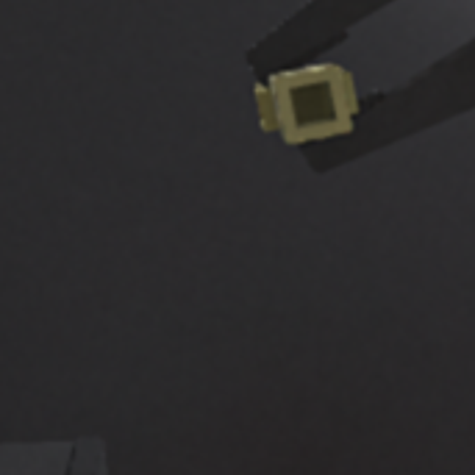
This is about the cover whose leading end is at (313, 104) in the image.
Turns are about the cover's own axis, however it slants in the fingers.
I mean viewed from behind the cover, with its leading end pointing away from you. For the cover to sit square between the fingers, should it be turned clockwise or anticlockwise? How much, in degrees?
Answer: Clockwise, 19 degrees
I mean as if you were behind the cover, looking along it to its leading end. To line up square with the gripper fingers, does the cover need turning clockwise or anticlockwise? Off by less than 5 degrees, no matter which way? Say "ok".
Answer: Clockwise
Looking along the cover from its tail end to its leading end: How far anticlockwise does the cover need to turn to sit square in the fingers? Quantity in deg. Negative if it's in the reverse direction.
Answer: -19
